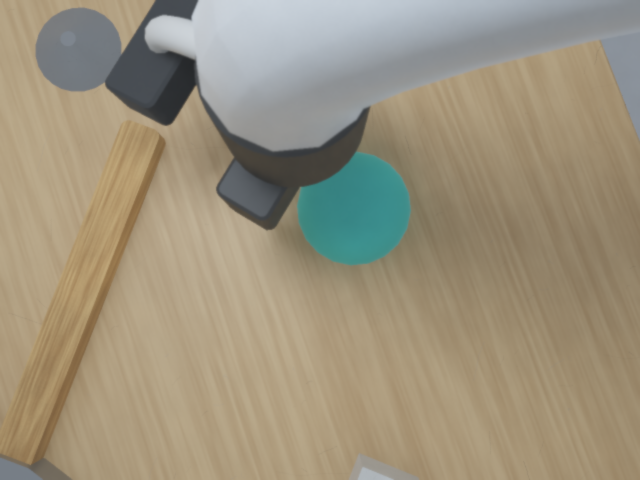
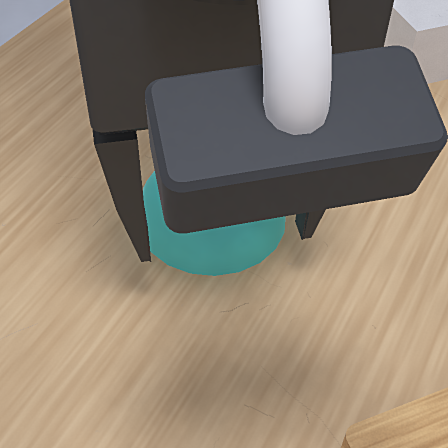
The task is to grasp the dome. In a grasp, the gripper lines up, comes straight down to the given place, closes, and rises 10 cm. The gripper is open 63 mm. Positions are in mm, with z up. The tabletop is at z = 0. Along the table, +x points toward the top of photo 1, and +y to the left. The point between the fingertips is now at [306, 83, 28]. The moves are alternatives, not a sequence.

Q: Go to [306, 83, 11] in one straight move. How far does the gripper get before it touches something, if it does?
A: All the way

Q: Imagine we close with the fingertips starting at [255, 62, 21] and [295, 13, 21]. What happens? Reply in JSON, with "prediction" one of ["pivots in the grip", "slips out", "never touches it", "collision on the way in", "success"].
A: {"prediction": "slips out"}

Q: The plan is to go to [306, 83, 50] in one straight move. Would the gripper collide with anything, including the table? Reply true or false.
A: false

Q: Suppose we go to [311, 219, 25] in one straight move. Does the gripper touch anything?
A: No
